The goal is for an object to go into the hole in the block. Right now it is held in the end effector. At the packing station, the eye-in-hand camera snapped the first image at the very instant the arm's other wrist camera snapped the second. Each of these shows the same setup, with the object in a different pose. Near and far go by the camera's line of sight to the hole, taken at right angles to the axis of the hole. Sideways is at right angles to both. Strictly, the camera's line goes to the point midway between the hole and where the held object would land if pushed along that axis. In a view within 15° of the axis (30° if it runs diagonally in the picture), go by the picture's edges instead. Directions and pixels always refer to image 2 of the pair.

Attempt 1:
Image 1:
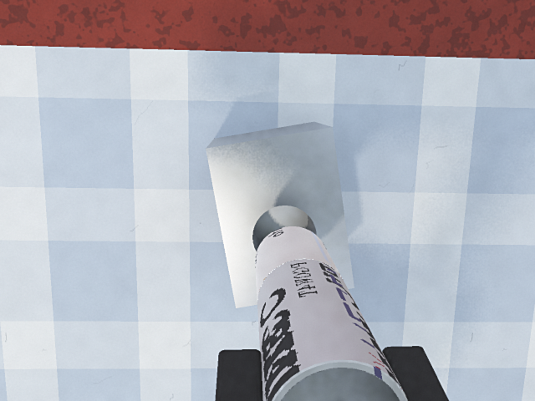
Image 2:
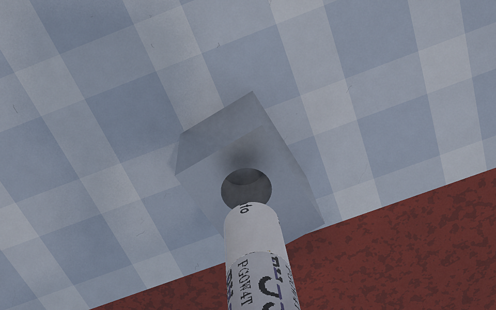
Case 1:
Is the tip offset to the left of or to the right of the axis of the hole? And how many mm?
0.0 mm

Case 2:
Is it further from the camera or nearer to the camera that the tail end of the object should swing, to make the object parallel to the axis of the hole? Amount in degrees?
0°
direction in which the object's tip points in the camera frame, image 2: [-0.08, -0.43, 0.90]

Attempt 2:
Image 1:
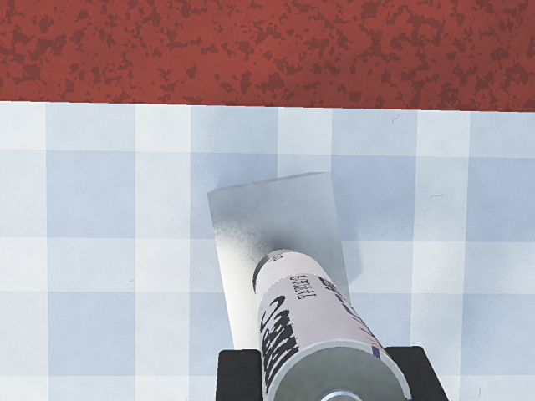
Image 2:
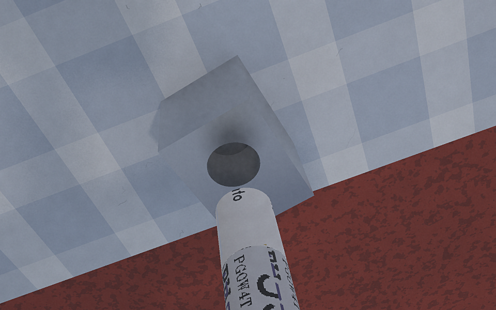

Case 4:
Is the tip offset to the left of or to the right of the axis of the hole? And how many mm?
0.6 mm right

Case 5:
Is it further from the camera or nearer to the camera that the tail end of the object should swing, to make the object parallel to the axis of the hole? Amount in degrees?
0°
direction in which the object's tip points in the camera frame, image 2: [-0.13, -0.54, 0.83]

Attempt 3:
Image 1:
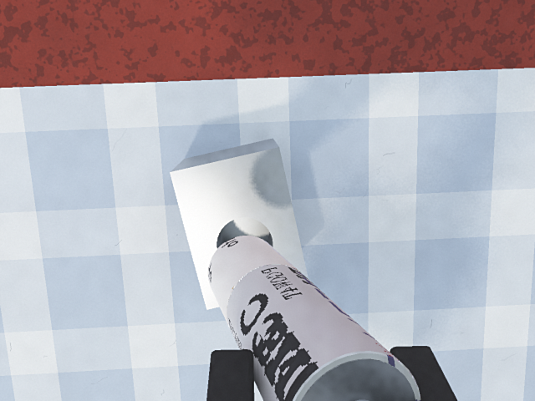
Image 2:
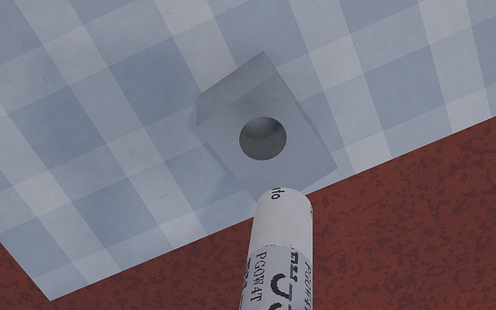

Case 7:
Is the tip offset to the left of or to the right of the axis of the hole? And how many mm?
0.8 mm right

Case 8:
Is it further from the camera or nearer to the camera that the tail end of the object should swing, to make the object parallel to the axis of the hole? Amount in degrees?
4° nearer
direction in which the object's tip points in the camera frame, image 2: [0.11, -0.53, 0.84]

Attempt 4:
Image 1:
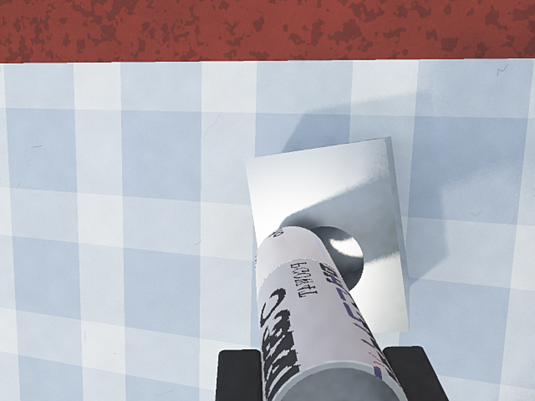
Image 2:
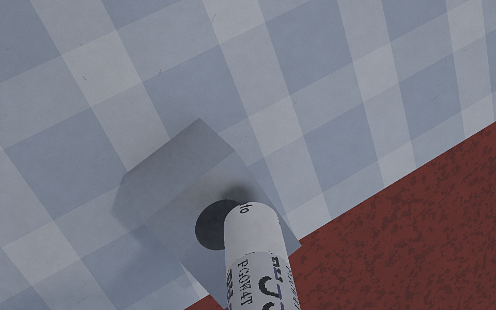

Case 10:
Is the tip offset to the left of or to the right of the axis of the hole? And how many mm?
7.6 mm right
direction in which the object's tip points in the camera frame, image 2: [-0.08, -0.43, 0.90]
